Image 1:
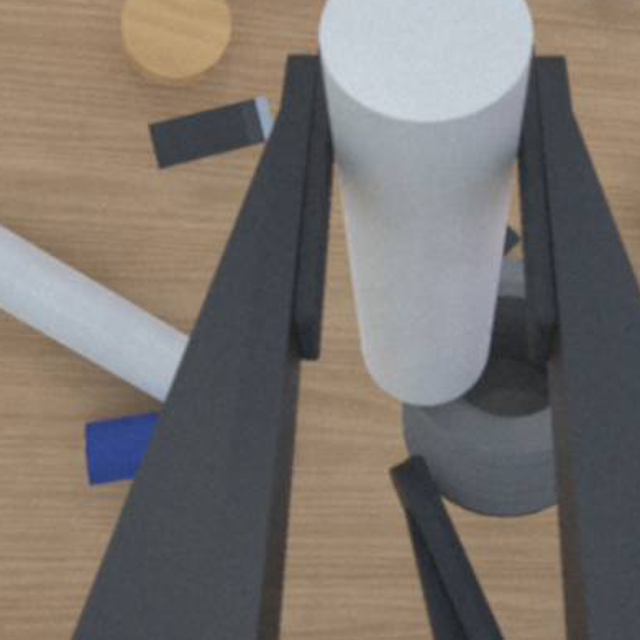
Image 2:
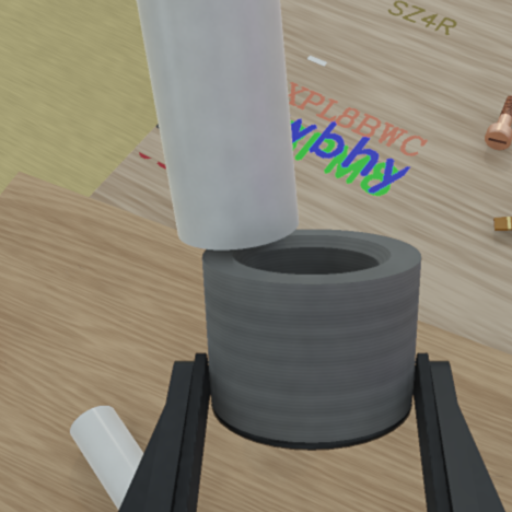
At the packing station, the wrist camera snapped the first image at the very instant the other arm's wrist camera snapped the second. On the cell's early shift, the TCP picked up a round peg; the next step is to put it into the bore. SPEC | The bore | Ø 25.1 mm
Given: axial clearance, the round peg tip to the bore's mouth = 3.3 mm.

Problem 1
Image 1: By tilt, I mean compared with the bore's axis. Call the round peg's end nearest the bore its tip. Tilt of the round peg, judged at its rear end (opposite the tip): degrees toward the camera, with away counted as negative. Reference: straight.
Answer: 9°

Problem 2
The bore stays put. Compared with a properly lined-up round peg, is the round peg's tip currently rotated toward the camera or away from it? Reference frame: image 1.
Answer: The tip is rotated 9° away from the camera.

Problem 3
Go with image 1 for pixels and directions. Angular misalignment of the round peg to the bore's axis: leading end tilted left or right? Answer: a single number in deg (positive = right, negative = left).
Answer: -1

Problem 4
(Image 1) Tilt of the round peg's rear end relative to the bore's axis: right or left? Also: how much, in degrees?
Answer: Right, 1 degree

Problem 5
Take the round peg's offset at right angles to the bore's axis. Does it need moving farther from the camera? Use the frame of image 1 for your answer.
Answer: Yes.
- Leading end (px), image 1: [425, 342]
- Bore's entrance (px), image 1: [508, 348]
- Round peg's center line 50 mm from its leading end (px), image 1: [425, 221]
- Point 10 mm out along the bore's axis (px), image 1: [512, 321]
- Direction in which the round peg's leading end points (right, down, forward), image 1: [0.01, 0.53, 0.85]
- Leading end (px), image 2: [238, 226]
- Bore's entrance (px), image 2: [311, 252]
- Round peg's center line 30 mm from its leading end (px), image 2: [216, 55]
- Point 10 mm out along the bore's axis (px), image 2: [311, 197]
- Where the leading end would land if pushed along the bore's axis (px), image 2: [239, 244]
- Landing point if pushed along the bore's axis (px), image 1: [425, 351]

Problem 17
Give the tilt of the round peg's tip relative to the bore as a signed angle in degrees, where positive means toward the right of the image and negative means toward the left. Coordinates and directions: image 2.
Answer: +5°

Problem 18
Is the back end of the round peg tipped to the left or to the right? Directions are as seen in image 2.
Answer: left

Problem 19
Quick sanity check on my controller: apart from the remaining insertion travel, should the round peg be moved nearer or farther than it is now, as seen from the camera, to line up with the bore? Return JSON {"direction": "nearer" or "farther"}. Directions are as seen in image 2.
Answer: {"direction": "nearer"}

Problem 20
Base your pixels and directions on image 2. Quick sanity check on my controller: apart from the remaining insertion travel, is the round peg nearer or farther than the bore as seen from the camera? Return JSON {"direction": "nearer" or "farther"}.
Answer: {"direction": "farther"}
